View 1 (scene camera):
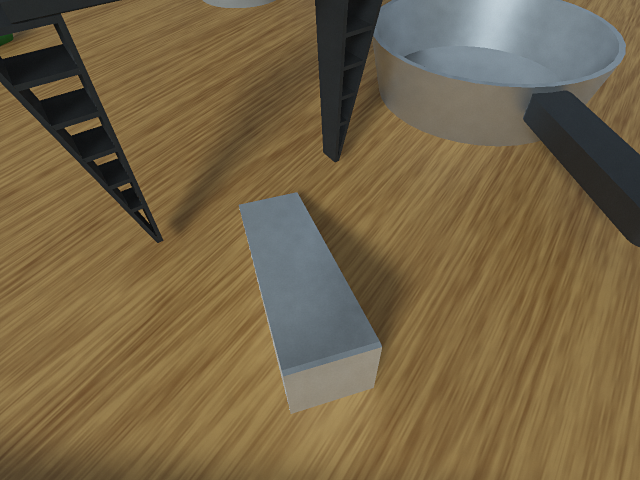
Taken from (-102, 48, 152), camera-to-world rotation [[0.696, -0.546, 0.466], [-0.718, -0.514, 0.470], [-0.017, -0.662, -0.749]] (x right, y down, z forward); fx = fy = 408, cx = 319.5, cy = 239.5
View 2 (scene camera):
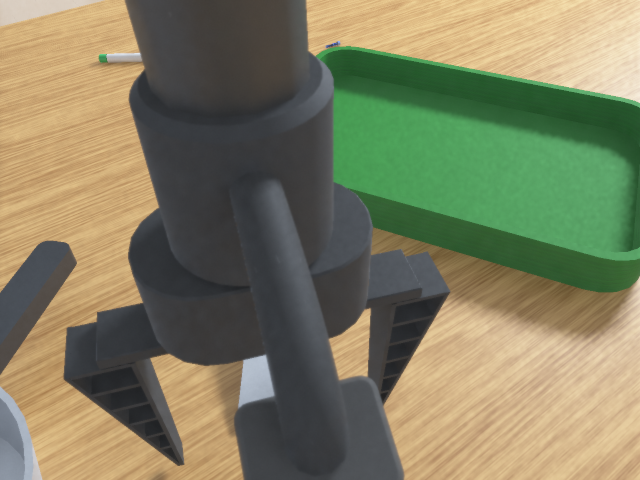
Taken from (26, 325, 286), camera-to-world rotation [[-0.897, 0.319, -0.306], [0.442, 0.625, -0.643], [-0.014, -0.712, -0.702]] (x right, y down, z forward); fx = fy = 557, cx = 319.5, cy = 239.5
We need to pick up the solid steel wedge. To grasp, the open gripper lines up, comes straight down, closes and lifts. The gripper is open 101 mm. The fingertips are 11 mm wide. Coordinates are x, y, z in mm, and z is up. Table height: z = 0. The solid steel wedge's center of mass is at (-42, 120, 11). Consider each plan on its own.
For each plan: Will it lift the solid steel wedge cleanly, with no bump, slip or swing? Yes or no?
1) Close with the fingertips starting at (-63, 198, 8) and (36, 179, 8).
No
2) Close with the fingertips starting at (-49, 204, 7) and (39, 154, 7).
No
